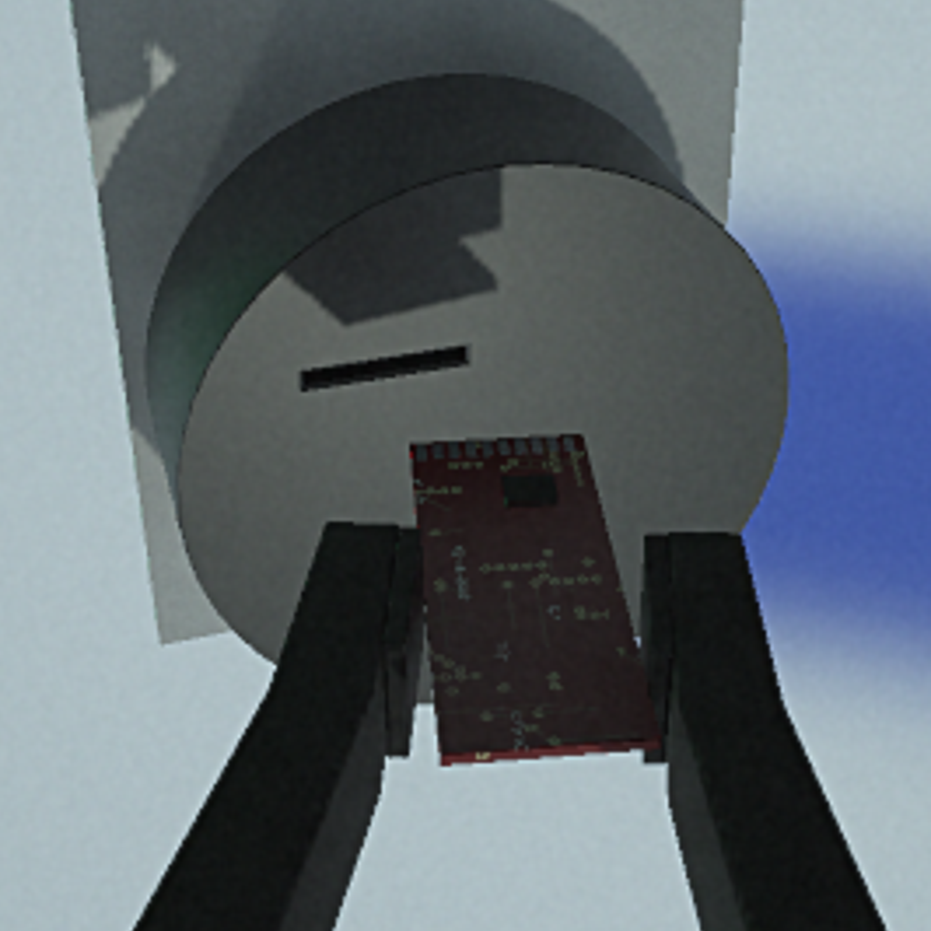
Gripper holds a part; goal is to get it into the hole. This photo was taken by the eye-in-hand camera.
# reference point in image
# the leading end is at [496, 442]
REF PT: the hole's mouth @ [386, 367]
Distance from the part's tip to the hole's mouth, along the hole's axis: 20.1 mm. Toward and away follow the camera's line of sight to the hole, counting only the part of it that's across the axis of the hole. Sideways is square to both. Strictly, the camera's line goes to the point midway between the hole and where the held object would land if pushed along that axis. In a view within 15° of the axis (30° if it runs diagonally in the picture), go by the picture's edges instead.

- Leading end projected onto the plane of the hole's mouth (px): [451, 362]
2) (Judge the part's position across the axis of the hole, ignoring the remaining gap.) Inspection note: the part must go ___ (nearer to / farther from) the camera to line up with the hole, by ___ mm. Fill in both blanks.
Nearer to, 4.0 mm
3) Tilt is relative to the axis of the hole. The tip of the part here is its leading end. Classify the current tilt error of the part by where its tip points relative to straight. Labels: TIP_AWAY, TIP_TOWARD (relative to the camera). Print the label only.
TIP_AWAY
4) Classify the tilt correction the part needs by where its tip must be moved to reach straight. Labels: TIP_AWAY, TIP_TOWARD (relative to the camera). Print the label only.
TIP_TOWARD
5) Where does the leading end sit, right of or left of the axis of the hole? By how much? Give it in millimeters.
Right, 7.8 mm
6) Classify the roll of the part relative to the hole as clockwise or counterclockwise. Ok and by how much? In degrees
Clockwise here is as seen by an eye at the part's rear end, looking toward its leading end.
0 degrees
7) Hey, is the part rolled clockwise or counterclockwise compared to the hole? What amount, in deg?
0 degrees
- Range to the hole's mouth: 22.1 cm
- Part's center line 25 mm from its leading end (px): [518, 566]
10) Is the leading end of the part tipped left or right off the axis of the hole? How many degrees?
Right, 11 degrees
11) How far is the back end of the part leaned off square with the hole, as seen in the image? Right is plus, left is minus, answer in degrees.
-11°
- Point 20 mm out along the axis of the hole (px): [427, 449]
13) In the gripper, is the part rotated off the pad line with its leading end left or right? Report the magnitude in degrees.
Left, 8 degrees
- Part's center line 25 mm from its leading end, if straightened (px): [563, 562]
